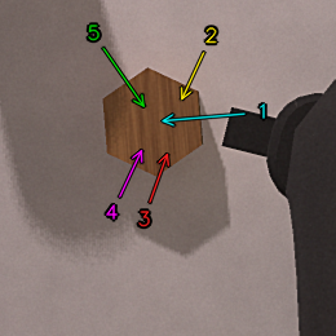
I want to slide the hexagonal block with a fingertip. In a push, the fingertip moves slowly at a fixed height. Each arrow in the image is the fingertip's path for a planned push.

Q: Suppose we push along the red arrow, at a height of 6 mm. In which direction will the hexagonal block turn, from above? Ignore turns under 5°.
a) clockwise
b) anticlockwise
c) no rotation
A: b

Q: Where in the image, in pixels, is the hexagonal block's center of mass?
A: (153, 121)

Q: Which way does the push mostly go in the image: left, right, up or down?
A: up

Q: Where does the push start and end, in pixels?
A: From (149, 202) to (167, 154)
